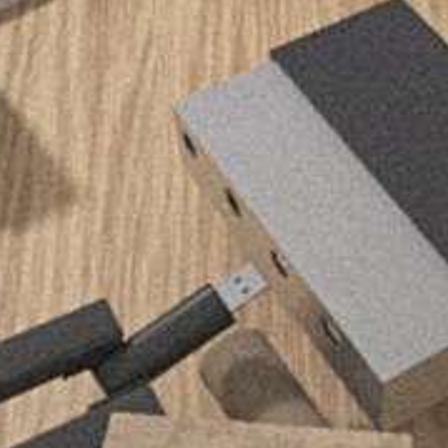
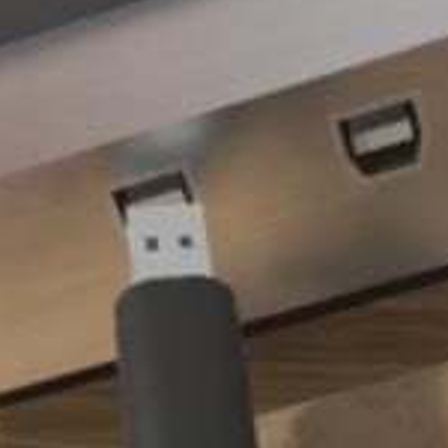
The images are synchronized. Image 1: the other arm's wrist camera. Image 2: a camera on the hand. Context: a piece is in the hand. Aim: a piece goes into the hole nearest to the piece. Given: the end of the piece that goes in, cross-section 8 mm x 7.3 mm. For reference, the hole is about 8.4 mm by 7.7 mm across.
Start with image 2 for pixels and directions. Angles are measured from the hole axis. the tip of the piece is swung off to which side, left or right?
left
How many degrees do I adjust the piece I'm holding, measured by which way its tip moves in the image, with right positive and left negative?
4.6°
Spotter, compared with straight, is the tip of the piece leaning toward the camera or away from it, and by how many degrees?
Toward the camera, 14.6°
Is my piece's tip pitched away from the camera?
No.
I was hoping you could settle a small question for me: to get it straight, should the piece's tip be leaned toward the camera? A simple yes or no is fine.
No
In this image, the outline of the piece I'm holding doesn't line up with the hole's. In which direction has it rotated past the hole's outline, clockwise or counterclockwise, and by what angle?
Clockwise, 18.1°.
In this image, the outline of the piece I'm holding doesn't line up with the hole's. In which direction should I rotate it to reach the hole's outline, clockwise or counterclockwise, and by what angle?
Counterclockwise, 18.1°.
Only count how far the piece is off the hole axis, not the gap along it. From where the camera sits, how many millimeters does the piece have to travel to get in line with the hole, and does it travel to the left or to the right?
0.7 mm, to the left
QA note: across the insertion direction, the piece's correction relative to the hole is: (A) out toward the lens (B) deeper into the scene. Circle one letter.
B
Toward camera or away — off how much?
1.4 mm toward the camera.
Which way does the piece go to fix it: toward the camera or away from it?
Away from the camera, 1.4 mm.
